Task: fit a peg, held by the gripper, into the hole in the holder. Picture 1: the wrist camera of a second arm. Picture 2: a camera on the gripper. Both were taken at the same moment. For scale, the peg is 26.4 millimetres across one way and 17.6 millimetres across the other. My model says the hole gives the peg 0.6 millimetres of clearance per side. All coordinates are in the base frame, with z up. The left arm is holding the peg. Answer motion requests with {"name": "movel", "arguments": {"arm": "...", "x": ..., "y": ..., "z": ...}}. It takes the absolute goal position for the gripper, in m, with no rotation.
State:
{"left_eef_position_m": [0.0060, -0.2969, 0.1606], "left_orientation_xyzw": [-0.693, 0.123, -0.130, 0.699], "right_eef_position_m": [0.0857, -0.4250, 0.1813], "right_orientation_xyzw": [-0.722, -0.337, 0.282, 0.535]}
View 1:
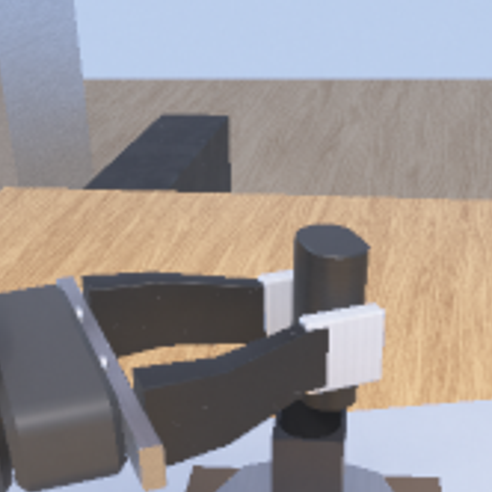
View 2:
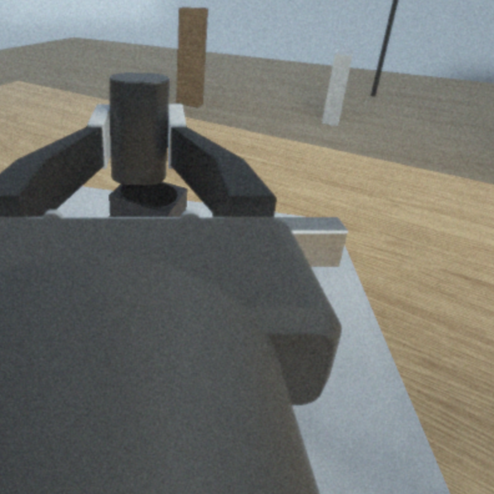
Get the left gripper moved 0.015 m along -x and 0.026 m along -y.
{"name": "movel", "arguments": {"arm": "left", "x": -0.0090, "y": -0.3229, "z": 0.1606}}
